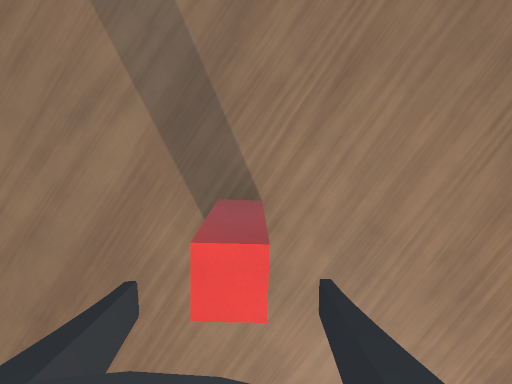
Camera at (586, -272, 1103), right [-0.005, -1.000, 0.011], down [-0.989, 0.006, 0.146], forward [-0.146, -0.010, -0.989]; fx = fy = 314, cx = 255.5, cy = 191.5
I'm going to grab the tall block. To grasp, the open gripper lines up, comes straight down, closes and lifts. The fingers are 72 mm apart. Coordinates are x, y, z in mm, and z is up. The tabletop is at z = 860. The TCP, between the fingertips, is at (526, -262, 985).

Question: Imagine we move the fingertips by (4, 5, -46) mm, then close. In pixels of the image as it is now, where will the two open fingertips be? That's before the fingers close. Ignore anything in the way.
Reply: (159, 251) and (292, 249)

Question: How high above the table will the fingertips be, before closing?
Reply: 79 mm

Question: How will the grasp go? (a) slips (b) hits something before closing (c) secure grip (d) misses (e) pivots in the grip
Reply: c
